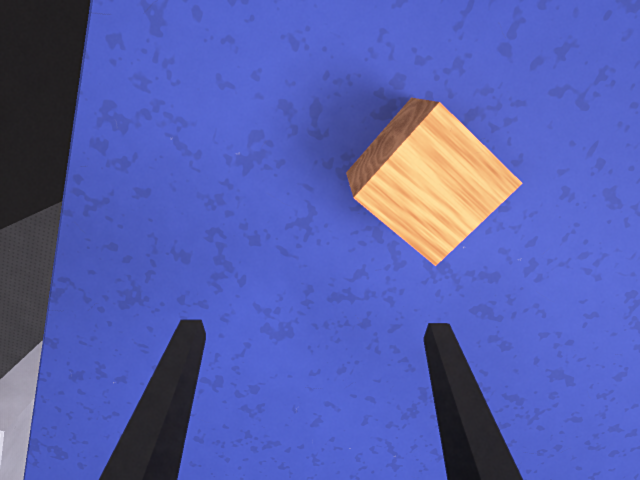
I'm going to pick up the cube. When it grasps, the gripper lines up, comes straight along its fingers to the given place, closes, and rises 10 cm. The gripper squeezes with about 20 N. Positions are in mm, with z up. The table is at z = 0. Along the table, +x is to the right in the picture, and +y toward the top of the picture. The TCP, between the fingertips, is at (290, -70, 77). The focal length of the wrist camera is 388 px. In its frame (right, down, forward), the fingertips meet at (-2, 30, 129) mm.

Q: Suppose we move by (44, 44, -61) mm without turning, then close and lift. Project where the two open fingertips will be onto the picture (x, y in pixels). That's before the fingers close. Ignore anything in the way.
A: (332, 159) and (501, 162)

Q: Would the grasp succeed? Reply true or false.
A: true
